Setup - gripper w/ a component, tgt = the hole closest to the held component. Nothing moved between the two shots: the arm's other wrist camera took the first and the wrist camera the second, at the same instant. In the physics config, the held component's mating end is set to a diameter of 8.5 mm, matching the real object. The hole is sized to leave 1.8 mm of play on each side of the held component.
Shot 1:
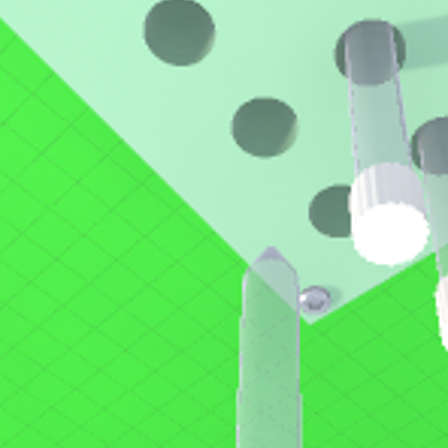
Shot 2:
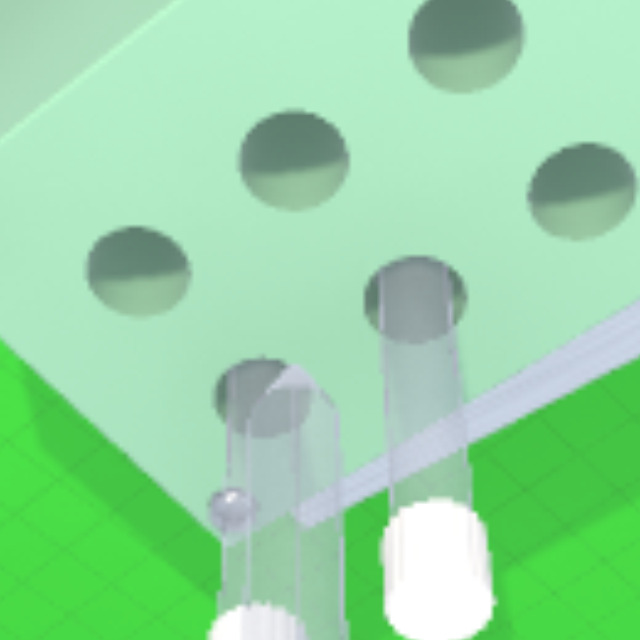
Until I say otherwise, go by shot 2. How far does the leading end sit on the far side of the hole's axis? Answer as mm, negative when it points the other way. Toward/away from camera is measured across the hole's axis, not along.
1.4
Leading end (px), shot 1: [271, 251]
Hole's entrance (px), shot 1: [265, 128]
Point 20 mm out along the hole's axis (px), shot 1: [263, 190]
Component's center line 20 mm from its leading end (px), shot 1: [270, 334]
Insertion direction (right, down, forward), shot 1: [0.01, -0.73, 0.69]
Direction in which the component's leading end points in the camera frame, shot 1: [0.01, -0.73, 0.69]
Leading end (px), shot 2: [294, 373]
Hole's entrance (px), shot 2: [293, 162]
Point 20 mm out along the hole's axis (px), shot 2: [293, 262]
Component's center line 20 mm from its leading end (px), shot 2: [294, 507]
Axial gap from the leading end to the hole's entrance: 37.2 mm
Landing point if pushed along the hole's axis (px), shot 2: [294, 173]
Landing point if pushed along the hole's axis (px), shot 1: [272, 127]
